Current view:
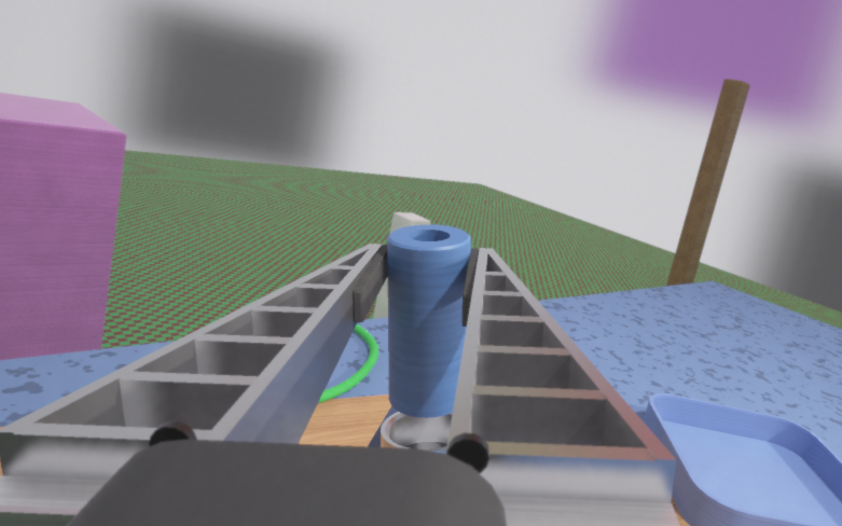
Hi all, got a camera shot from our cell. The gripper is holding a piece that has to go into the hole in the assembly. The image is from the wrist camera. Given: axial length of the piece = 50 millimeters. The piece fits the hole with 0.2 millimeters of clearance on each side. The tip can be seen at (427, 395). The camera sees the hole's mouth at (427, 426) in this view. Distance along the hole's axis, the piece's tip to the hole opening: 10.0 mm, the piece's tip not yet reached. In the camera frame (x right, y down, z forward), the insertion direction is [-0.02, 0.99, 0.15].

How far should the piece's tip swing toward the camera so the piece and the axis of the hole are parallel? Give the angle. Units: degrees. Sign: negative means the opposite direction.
6
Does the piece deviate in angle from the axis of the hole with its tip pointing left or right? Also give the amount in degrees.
0°
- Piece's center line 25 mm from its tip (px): (428, 319)
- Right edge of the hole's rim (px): (466, 425)
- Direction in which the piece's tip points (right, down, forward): [-0.04, 0.97, 0.26]
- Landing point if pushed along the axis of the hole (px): (427, 426)
